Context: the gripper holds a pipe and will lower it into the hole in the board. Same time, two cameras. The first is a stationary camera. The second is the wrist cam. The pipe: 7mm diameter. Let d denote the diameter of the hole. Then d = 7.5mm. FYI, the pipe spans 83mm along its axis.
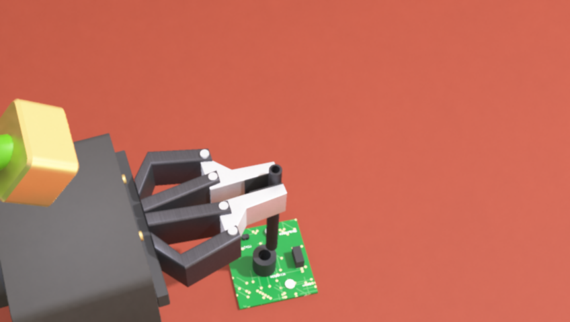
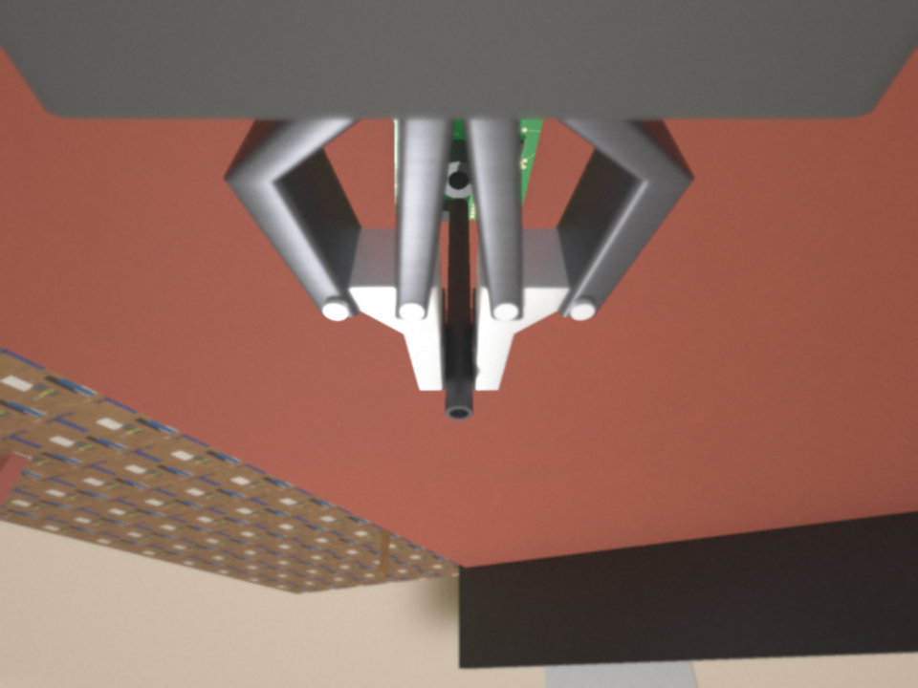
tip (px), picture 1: (271, 245)
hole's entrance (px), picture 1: (264, 255)
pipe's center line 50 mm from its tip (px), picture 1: (273, 202)
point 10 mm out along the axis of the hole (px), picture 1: (264, 247)
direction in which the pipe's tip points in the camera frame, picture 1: [-0.04, 0.55, 0.83]
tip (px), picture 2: (459, 206)
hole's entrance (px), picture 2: (458, 180)
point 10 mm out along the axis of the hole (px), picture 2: (458, 197)
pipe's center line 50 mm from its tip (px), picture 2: (459, 312)
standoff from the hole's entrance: 9.1 mm
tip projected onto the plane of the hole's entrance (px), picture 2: (459, 191)
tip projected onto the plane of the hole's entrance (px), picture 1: (271, 252)

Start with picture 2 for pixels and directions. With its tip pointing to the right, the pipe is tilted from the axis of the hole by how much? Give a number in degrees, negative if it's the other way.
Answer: 0

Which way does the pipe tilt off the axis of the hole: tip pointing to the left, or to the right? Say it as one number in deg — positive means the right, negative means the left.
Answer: 0

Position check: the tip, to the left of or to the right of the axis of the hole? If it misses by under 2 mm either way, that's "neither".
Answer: neither

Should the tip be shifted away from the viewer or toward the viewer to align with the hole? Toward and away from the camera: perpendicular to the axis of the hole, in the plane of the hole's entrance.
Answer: toward

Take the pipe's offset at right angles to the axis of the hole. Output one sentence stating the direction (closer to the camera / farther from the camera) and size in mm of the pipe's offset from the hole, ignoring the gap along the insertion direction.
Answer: The pipe is 4.2 mm farther from the camera.

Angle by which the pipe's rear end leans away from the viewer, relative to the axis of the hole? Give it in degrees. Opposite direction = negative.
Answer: 0

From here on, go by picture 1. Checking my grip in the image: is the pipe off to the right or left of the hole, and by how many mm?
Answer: Right, 3.8 mm
